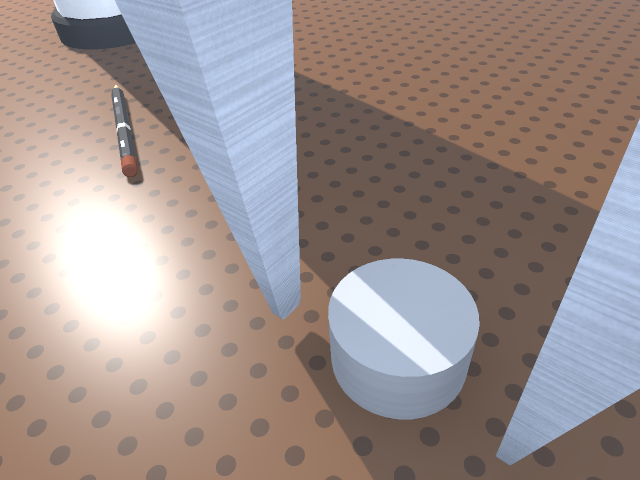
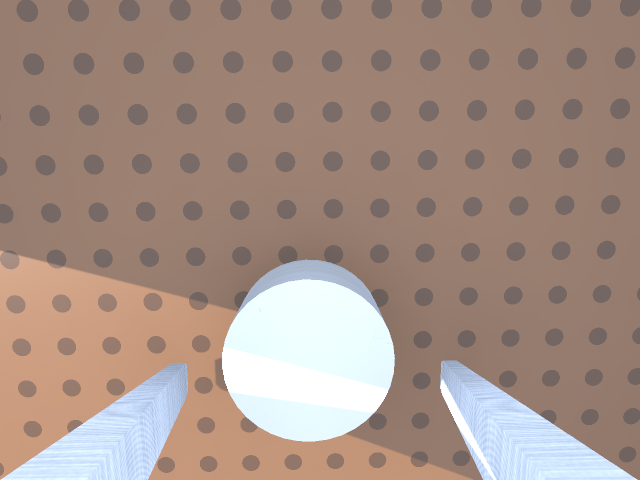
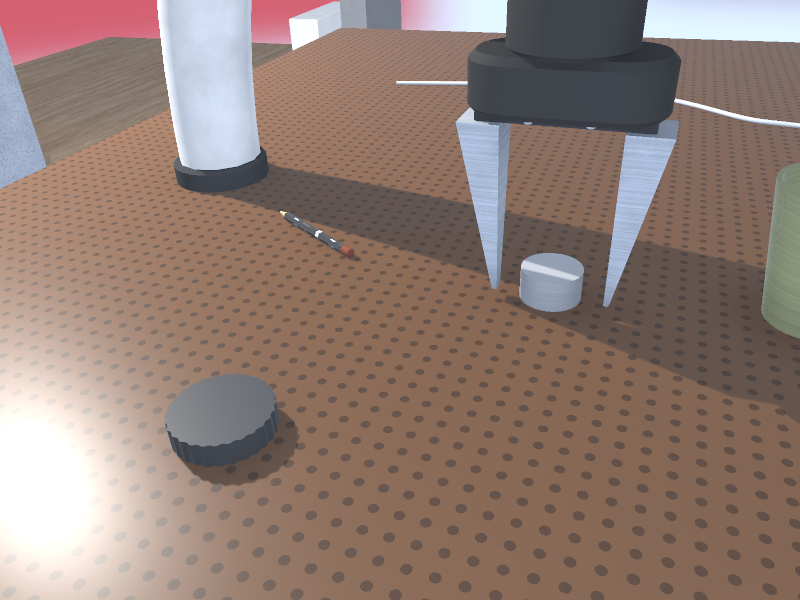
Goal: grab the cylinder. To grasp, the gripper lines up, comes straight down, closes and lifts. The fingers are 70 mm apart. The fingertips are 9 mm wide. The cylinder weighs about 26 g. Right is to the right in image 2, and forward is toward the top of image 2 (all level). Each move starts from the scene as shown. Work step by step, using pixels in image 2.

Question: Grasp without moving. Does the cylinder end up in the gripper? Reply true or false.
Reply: Open fingertips: (187, 376) and (440, 374)
Their height above the table: 7 mm
Way in: clear.
The fingers overlap it by 15 mm from their tips.
Width at the pads: 39 mm
Once gripped, the pads press on it about 15° from head-on.
Weight: about 26 g
Center of mass: (309, 344), 11 mm horizontally from the middle of where it's gripped
The pads can hold that.
Answer: true

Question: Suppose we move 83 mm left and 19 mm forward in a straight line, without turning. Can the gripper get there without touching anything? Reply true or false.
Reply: Path of the gripper's tip: (314, 375) to (3, 309)
Height above the table: 7 mm to 7 mm
After 16 mm, a finger hits the cylinder at (394, 365).
Answer: false
